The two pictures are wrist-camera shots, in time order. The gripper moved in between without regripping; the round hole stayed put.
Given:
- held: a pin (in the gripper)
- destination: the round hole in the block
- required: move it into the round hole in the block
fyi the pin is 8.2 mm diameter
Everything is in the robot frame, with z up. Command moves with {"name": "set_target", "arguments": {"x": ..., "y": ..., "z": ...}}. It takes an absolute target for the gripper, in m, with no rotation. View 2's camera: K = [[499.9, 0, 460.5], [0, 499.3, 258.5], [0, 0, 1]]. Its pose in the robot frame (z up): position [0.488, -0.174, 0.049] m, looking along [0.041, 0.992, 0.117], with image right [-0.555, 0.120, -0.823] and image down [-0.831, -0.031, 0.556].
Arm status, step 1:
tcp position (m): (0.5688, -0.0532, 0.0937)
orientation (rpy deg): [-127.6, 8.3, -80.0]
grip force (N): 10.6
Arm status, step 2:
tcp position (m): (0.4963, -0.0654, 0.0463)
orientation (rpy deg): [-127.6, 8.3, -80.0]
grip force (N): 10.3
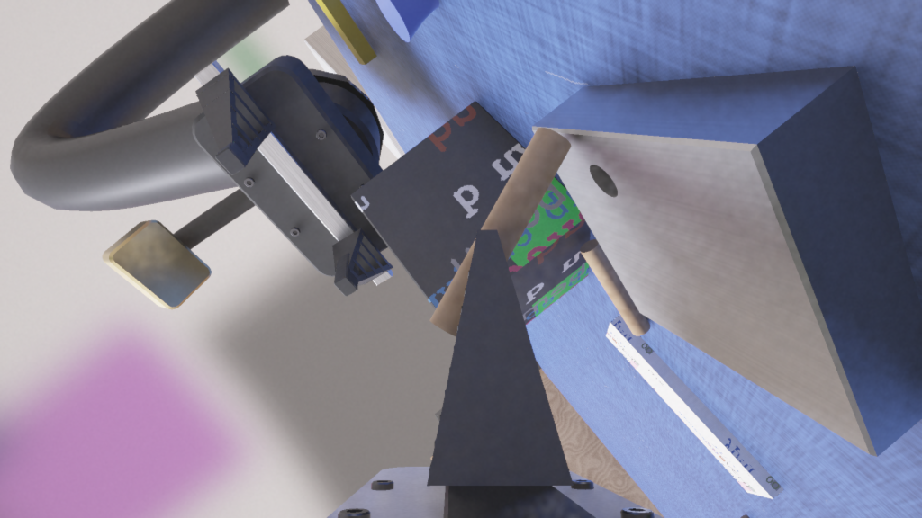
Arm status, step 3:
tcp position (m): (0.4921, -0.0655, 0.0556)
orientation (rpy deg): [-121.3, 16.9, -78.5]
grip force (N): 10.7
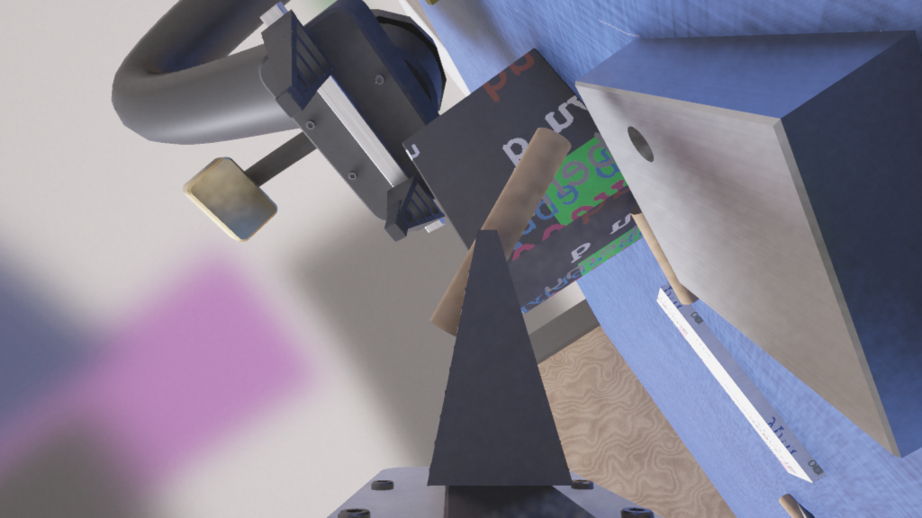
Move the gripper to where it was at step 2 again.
{"name": "set_target", "arguments": {"x": 0.4963, "y": -0.0654, "z": 0.0463}}
